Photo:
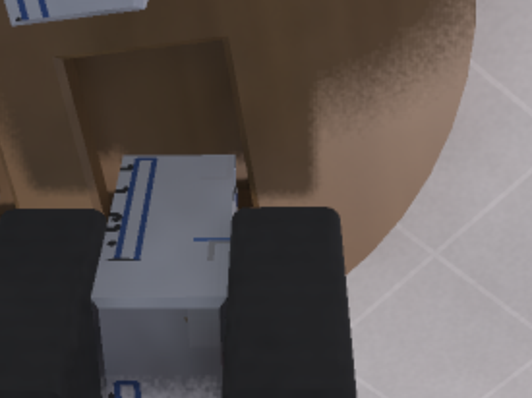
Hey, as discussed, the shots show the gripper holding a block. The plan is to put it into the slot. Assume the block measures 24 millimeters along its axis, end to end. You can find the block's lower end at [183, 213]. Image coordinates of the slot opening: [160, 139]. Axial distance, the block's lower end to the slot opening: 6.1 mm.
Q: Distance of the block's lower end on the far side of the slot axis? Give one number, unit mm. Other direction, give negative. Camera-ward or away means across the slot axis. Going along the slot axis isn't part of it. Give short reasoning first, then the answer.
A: Leading end at [183, 213], slot at [160, 139]
Gap along the axis ≈ 6.1 mm
Pushed straight in, it lands at [189, 181]
Its miss has a component of 35.9 px to the far side
Scale that way ≈ 8.14 px/mm
Offset = 35.9 / 8.14 = 4.4 mm
Final answer: 4.4
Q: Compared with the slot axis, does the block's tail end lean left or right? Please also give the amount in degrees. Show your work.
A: Leading end at [183, 213]
20 mm back along its center line: [167, 342]
If it were straight, that would be at [159, 343]
The difference has a component of 7.5 px right
At about 11.71 px/mm, that's 7.5 / 11.71 = 0.6 mm
Its tail end leans asin(0.6 / 20) = 2° that way, so its leading end points left
Final answer: right, 2°
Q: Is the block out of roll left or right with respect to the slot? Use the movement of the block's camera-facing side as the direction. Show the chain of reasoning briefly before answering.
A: Across its leading end, its midline runs from [135, 214] to [231, 213]
Matched to the slot, that would run from [136, 219] to [230, 208]
So it's rolled about 8° right
Final answer: right
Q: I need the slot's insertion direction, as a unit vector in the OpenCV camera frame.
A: [0.06, -0.51, 0.86]
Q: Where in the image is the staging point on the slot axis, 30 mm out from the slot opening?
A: [115, 325]
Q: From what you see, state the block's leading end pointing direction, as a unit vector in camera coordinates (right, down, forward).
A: [0.02, -0.50, 0.87]
